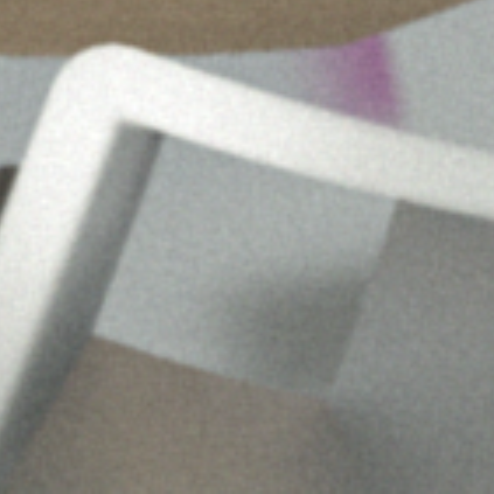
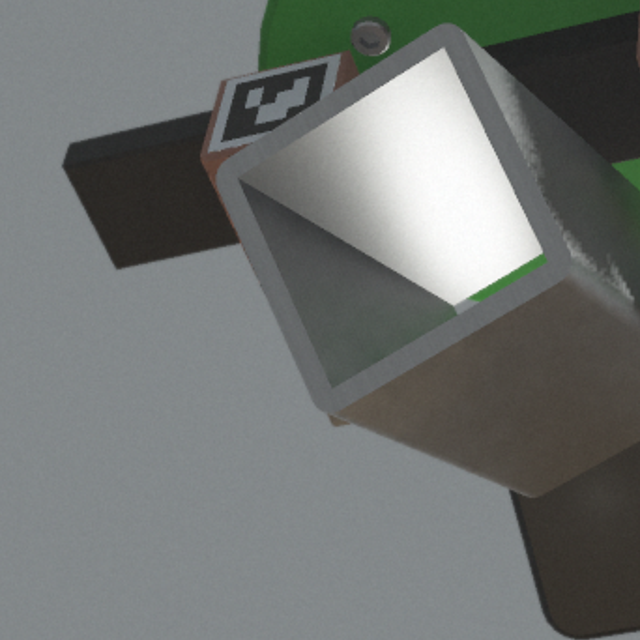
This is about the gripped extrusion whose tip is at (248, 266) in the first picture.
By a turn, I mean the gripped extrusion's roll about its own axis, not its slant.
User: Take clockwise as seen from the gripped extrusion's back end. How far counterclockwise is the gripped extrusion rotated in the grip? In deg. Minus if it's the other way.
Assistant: -18

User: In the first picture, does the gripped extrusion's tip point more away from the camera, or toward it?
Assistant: Away

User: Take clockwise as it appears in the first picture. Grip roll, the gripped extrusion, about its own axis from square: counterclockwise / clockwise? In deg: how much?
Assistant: Clockwise, 18°

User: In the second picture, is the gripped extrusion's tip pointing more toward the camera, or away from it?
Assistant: Toward

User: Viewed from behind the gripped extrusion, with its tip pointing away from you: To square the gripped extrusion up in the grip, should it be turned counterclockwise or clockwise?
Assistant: Counterclockwise
